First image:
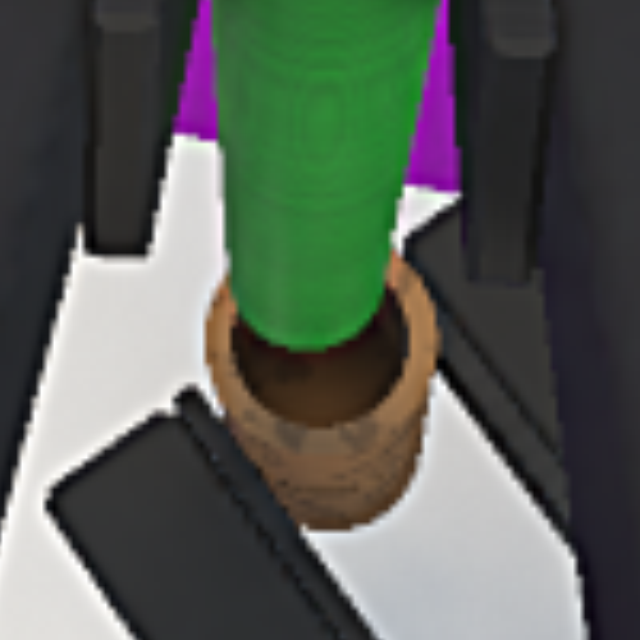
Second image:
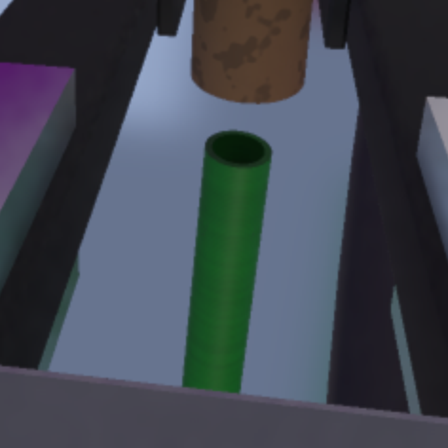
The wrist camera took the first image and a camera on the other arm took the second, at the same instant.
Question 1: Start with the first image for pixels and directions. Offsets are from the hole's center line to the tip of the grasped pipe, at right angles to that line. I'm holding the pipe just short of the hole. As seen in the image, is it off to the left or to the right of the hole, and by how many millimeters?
To the left, 0.7 mm
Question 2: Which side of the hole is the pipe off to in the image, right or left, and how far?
Left, 0.7 mm
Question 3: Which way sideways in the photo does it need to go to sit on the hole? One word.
right
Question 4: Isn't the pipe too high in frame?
Yes
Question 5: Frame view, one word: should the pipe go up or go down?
down
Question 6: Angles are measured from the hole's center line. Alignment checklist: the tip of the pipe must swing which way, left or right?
right
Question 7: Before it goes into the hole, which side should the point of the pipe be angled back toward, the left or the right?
It should be angled back toward the right.
